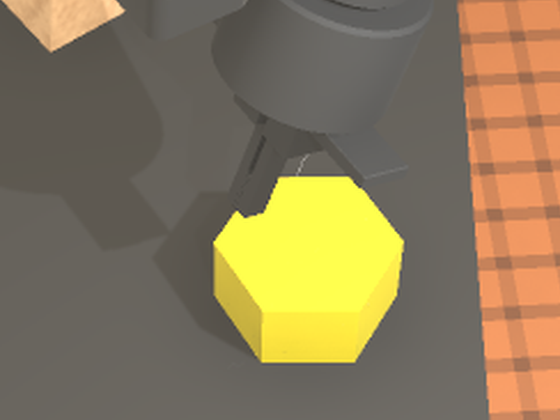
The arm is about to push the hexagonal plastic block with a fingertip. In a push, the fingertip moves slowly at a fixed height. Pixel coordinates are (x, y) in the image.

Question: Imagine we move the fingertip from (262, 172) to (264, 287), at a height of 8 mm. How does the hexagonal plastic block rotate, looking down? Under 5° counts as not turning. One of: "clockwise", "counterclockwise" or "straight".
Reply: counterclockwise
